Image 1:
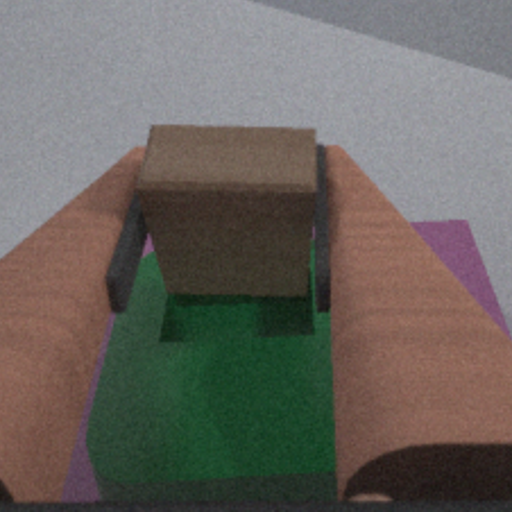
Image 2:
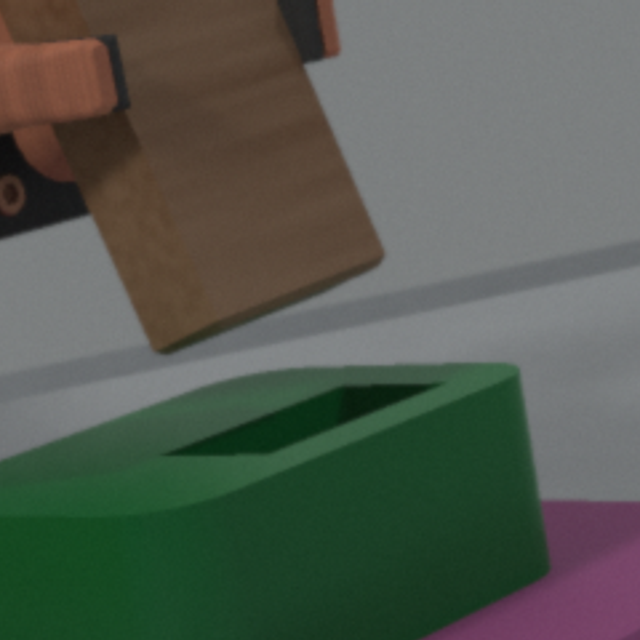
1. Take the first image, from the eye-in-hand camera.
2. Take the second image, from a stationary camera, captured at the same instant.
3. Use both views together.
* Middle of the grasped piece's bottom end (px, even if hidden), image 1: [239, 266]
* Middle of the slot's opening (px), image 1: [239, 302]
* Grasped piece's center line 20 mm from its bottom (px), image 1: [235, 218]
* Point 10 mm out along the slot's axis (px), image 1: [236, 268]
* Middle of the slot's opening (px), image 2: [306, 418]
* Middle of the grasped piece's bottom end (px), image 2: [275, 310]
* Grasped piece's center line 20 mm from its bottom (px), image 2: [194, 128]
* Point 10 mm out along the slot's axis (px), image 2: [289, 324]
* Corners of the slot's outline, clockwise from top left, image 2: [159, 455], [342, 385], [447, 382], [267, 455]
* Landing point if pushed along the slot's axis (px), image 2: [295, 420]
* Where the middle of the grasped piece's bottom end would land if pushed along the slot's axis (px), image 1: [242, 306]
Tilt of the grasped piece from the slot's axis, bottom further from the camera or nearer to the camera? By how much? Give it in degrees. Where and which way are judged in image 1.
17 deg further
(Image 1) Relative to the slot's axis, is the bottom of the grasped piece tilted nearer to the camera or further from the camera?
Further
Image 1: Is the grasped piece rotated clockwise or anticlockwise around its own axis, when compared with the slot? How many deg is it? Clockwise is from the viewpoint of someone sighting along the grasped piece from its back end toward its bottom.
3 deg clockwise
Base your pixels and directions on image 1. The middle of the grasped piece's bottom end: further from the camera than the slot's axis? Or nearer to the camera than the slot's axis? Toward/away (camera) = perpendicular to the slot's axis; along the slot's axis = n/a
Nearer
